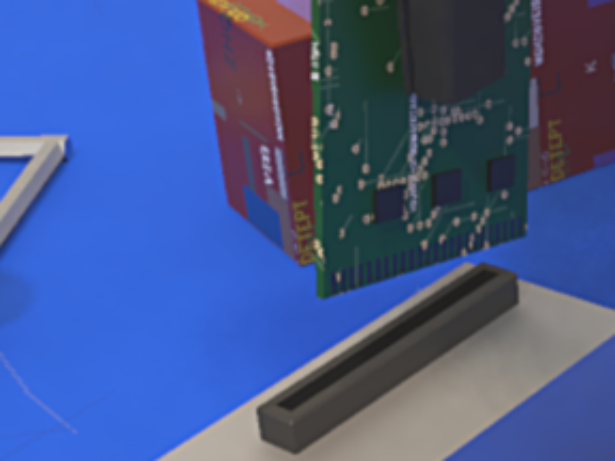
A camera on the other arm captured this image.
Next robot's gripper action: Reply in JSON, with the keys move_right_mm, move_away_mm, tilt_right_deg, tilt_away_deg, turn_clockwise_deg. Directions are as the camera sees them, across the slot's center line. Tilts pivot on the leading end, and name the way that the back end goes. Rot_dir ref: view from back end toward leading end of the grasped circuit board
{"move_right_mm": -6.8, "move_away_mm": -2.3, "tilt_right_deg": -5, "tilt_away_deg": -12, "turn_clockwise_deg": 0}
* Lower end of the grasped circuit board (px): (427,265)
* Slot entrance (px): (392,336)
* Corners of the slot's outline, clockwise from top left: (274,404), (484,268), (500,274), (291,411)
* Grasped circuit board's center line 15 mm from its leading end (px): (427,175)
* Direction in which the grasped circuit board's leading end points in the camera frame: [0.00, 0.94, 0.34]
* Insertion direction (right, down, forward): [0.09, 0.84, 0.54]
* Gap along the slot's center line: 11 mm
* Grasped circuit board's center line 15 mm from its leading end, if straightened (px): (419,182)
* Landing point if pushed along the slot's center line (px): (432,325)
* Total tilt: 13.4°
